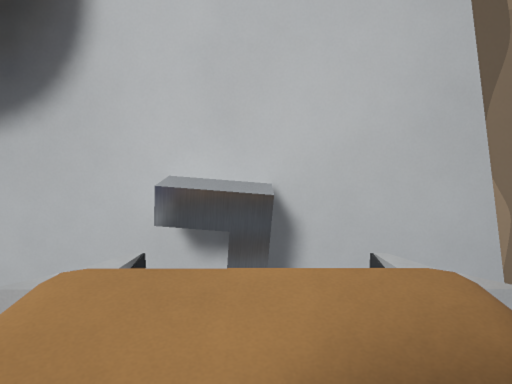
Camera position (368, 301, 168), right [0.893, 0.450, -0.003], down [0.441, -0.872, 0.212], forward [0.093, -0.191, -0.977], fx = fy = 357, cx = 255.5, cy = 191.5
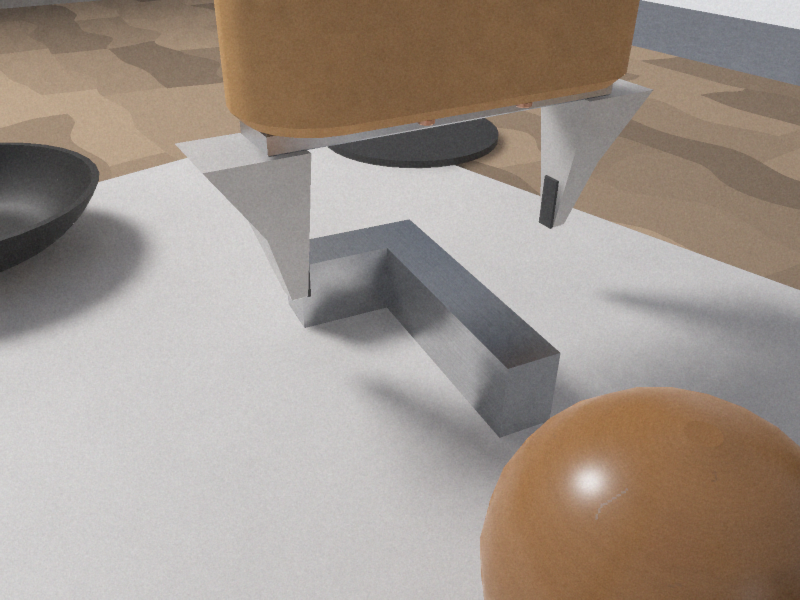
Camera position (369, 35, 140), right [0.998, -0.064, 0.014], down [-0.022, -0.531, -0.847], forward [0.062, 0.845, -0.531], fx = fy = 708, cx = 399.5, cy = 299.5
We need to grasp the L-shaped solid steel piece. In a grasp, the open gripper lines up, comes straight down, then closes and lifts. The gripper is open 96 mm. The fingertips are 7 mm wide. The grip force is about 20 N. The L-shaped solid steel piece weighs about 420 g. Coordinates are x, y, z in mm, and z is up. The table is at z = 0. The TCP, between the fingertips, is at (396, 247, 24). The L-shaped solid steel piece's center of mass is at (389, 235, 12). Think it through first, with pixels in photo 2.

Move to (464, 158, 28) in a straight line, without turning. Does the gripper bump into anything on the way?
Path of the gripper's tip: (435, 256) to (757, 413)
Height above the table: 24 mm to 28 mm
After 95 mm, a finger hits the ball at (549, 447).
Answer: Yes.
